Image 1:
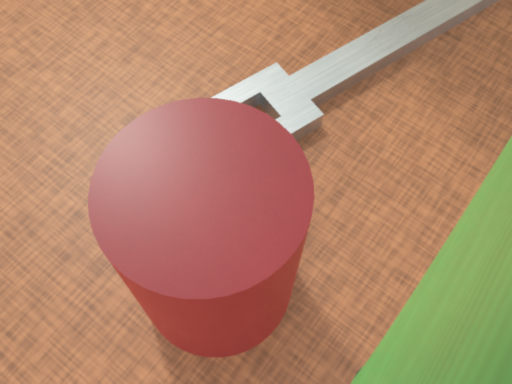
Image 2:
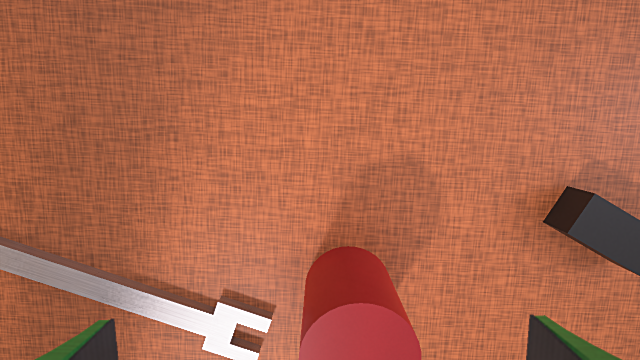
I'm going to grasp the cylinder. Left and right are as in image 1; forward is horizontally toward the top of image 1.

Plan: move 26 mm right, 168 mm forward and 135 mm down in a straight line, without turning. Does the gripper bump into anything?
No.
